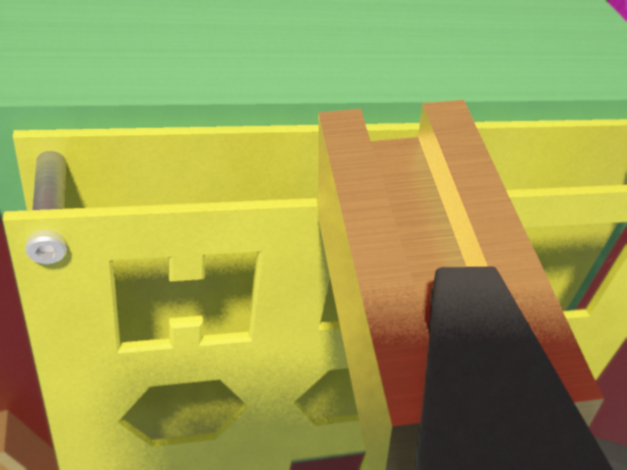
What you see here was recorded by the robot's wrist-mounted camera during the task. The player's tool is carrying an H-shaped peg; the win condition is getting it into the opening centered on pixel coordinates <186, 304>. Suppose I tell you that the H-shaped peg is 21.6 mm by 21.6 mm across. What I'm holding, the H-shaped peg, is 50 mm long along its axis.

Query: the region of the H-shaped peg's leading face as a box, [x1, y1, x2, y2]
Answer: [318, 101, 463, 215]

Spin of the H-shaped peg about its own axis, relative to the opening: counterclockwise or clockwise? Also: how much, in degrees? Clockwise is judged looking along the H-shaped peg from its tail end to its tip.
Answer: counterclockwise, 8°

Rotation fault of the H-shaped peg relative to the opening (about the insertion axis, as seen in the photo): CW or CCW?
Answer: CCW

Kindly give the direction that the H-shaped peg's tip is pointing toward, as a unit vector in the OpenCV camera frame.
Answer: [-0.14, -0.72, 0.68]

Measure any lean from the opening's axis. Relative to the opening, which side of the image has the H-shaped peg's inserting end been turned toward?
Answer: Right

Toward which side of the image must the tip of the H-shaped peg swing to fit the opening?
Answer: Left

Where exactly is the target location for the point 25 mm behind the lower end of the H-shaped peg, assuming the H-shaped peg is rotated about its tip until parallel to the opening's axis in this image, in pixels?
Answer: [438, 282]

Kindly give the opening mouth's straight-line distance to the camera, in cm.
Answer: 13.4 cm

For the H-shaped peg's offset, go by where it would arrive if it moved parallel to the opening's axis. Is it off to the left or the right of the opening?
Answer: right

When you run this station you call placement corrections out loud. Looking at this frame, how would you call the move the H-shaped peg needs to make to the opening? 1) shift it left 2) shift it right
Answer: 1

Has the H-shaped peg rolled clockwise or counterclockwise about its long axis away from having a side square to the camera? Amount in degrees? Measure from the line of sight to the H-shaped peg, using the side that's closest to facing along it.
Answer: clockwise, 17°

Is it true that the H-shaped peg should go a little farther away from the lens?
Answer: Yes

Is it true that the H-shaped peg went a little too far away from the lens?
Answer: No

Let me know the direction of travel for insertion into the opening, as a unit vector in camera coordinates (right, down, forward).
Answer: [-0.21, -0.71, 0.68]

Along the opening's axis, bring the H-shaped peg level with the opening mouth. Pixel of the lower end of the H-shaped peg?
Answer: [382, 152]

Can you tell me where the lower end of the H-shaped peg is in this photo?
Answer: [386, 162]

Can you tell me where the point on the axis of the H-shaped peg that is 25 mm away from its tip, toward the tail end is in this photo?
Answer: [425, 284]

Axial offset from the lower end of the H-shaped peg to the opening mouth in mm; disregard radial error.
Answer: 2.4 mm
